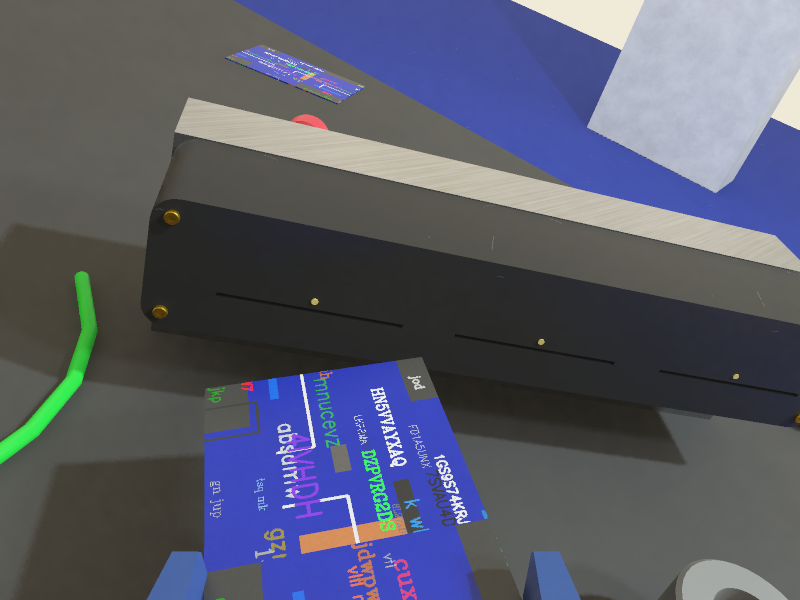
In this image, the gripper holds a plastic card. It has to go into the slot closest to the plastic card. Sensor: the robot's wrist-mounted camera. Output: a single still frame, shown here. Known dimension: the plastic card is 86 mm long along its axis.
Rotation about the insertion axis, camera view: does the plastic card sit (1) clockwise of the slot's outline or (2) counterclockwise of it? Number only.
2
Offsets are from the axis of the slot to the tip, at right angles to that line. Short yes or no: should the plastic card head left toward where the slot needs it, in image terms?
Yes
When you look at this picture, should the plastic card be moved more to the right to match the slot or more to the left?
left
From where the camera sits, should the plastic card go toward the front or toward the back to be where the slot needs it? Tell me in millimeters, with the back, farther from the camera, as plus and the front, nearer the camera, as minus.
+5 mm
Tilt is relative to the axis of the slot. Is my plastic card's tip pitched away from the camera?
Yes.
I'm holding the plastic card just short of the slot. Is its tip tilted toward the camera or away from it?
Away from the camera.
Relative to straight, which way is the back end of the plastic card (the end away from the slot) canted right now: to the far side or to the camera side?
Camera side
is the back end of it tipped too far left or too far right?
right
